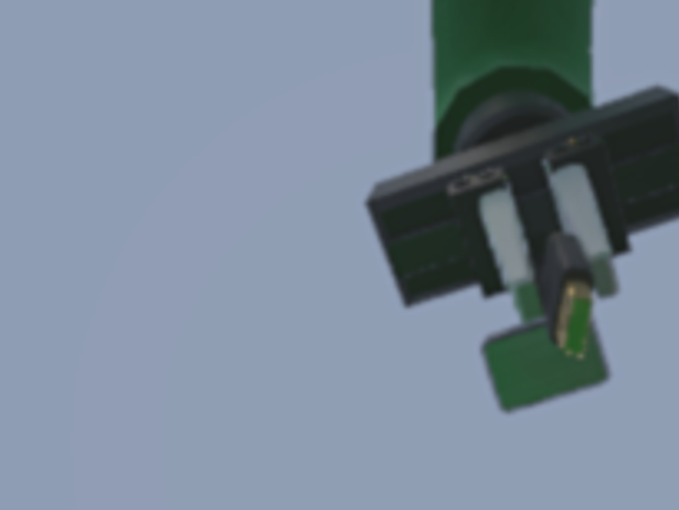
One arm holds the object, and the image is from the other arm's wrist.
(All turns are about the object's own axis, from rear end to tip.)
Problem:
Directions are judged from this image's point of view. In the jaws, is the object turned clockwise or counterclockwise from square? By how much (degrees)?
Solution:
Clockwise, 26.6°
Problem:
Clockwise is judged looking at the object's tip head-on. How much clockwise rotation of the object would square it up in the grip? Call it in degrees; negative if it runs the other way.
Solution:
-26.6
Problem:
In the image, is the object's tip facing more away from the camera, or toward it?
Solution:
Toward
